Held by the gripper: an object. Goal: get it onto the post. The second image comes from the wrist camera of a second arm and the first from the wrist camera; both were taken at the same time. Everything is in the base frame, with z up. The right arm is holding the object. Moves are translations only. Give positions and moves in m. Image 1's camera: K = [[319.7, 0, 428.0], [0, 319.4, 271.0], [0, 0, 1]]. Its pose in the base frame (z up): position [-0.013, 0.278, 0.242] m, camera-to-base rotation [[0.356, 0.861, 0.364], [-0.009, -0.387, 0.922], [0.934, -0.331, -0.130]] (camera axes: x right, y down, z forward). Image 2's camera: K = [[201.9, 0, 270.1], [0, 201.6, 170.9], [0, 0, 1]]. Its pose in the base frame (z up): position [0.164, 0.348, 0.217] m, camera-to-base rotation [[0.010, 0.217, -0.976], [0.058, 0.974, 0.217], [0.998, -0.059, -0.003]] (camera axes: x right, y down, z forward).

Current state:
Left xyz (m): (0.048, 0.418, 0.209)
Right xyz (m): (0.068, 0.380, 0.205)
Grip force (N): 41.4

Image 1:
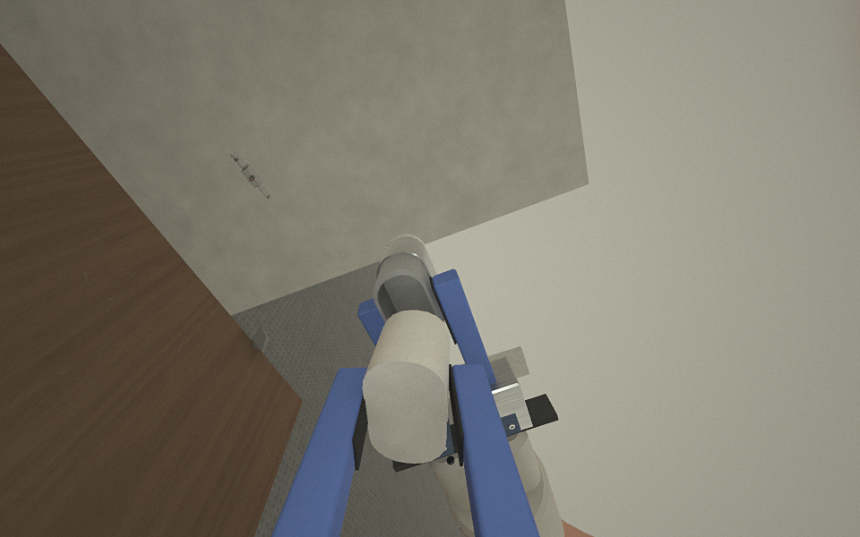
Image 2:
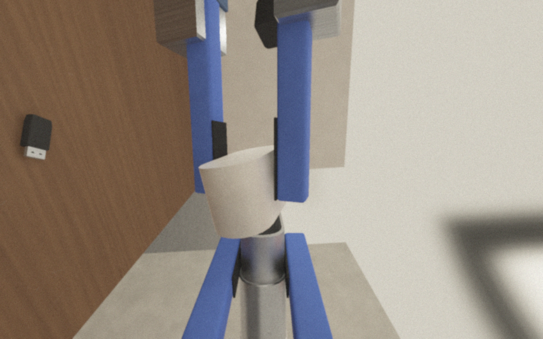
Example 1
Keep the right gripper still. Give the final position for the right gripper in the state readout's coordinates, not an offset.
(0.068, 0.380, 0.205)
